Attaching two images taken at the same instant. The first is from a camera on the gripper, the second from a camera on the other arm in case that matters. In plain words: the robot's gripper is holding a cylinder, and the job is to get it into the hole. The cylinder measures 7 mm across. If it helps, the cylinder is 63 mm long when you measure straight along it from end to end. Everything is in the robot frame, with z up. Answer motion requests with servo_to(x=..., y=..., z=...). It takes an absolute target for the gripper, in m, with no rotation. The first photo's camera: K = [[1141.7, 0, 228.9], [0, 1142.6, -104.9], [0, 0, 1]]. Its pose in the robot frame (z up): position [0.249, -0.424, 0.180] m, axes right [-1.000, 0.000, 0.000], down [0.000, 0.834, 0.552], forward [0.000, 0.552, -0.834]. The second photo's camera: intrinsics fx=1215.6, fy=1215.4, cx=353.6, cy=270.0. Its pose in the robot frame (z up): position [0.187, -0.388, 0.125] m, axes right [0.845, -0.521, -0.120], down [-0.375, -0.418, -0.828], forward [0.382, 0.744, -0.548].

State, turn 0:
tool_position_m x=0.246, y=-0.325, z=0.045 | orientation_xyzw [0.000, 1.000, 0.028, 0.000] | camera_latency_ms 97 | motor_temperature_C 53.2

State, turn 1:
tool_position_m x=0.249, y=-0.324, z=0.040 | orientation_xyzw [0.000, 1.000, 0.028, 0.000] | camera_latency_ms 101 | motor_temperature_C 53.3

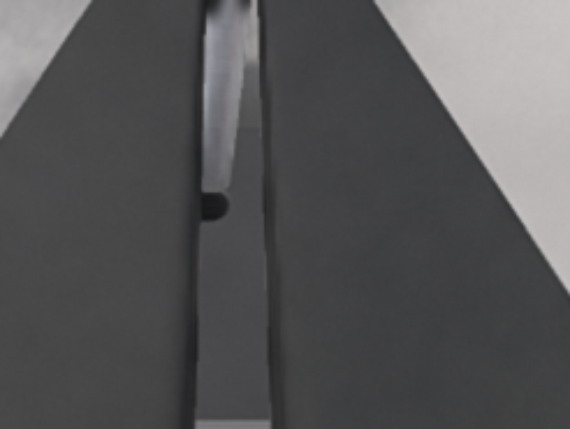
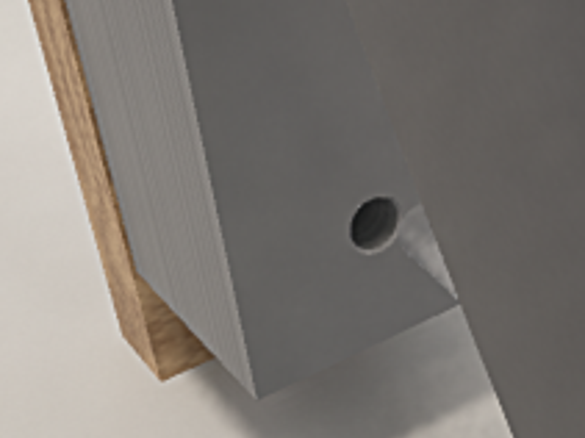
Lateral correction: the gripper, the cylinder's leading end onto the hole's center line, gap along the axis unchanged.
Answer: servo_to(x=0.250, y=-0.324, z=0.034)
